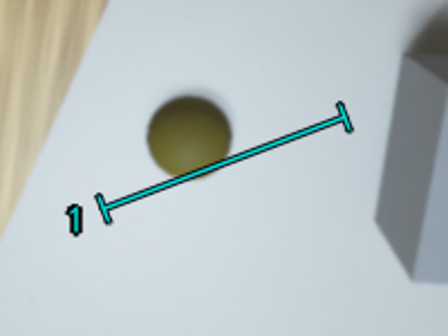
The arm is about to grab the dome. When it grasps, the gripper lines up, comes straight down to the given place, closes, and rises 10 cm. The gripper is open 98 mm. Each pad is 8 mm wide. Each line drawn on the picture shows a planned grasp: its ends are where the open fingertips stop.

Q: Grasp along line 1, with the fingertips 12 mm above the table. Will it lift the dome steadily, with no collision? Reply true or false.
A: false
